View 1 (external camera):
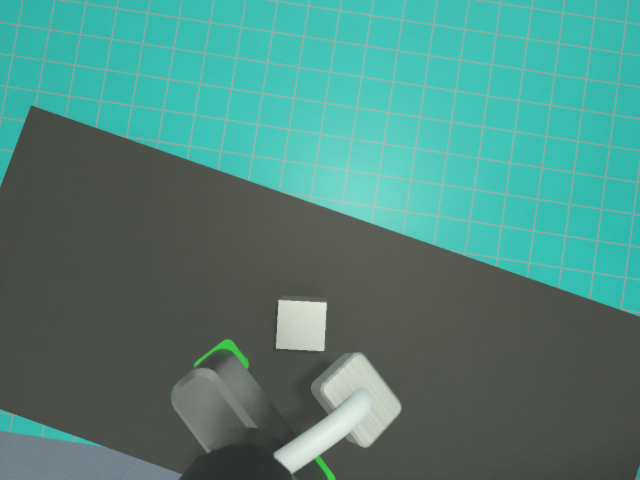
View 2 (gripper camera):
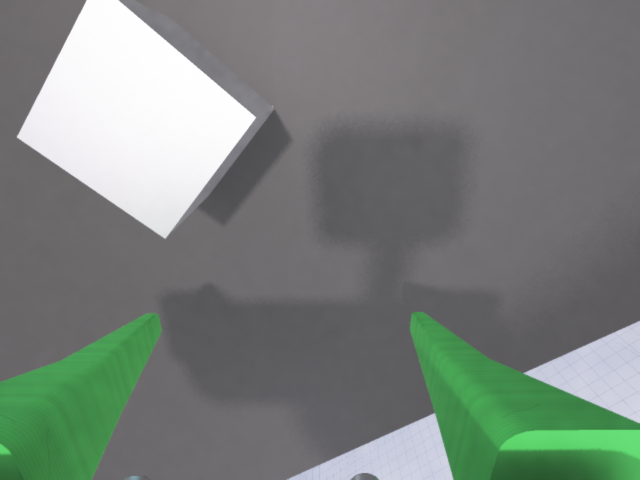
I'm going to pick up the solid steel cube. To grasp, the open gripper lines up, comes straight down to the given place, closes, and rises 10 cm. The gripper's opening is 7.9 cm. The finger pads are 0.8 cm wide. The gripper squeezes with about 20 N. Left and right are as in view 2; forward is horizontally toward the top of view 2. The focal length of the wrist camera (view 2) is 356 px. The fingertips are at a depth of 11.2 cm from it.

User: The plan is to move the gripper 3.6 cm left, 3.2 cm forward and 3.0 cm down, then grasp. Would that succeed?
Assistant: No.

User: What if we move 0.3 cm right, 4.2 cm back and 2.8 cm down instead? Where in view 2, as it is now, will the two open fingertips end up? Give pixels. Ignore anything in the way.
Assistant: (210, 363) and (391, 362)

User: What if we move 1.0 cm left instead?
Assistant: (129, 322) and (380, 321)

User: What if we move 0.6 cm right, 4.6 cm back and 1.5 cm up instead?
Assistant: (183, 468) and (425, 466)

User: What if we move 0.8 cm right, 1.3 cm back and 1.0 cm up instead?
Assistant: (180, 377) and (438, 376)
